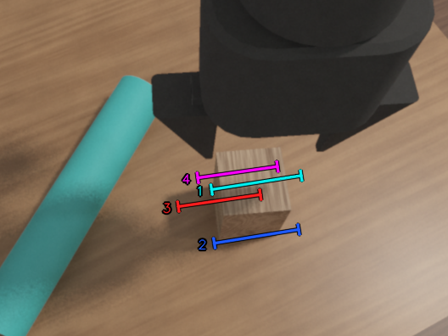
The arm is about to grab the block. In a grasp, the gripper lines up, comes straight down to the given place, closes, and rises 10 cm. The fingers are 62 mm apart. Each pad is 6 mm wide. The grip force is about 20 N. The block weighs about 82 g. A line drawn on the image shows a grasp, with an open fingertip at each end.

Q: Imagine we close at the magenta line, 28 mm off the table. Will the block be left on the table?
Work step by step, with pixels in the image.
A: Open fingertips: (197, 177) and (277, 166)
Way in: clear.
The fingers overlap it by 36 mm from their tips.
Width at the pads: 45 mm
Once gripped, the pads press on it head-on.
Weight: about 82 g
Center of mass: (248, 196), 23 mm horizontally from the middle of where it's gripped
The pads can hold that.
Answer: No
